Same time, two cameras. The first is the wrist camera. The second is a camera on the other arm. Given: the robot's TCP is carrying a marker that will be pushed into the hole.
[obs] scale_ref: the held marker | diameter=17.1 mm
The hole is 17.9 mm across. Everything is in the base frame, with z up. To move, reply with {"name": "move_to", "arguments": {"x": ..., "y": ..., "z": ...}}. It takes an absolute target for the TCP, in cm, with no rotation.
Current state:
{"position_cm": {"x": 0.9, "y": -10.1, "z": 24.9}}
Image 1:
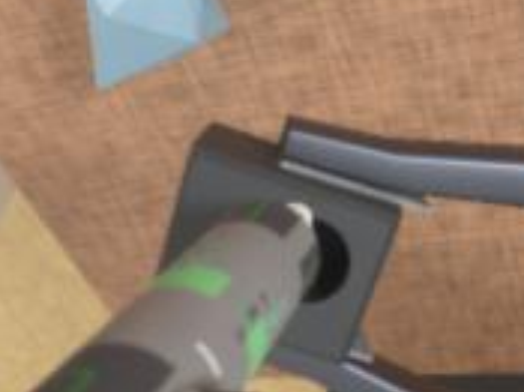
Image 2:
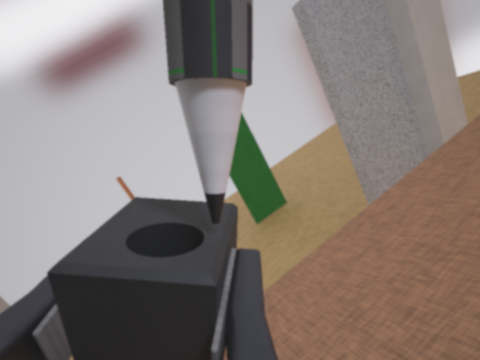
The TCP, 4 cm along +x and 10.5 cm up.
{"name": "move_to", "arguments": {"x": 4.9, "y": -10.1, "z": 35.4}}
